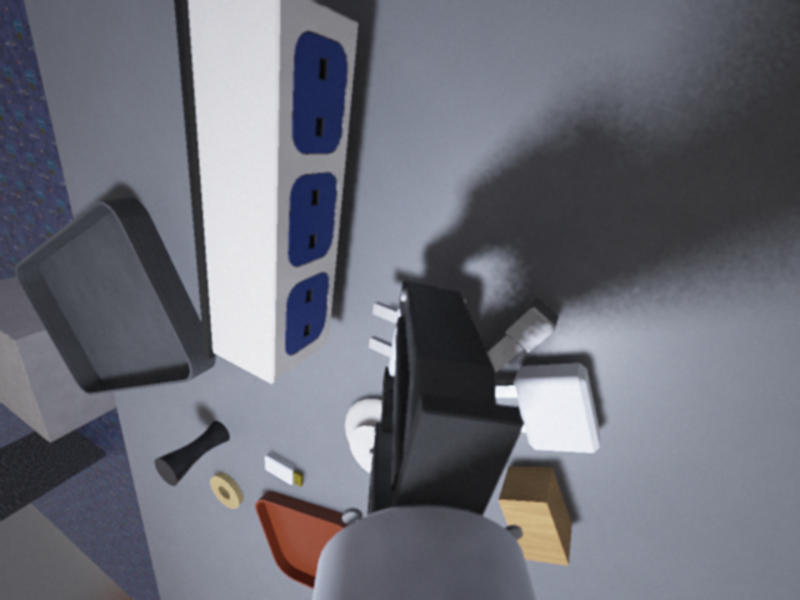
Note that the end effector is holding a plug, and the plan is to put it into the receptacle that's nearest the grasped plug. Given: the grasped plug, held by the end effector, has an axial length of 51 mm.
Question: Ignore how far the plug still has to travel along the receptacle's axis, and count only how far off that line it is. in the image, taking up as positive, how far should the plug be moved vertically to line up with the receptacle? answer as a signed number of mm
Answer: -8.4 mm
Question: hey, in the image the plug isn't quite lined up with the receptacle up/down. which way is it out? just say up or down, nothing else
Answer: up
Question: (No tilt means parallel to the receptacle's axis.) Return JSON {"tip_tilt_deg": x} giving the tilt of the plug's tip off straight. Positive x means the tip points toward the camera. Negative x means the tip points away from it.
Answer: {"tip_tilt_deg": -4.4}
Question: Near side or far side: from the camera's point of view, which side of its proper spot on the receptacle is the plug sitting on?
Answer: Far side
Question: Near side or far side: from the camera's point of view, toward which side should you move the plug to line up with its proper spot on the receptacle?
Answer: Near side
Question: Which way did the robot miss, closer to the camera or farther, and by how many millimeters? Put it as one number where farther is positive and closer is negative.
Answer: +14.2 mm
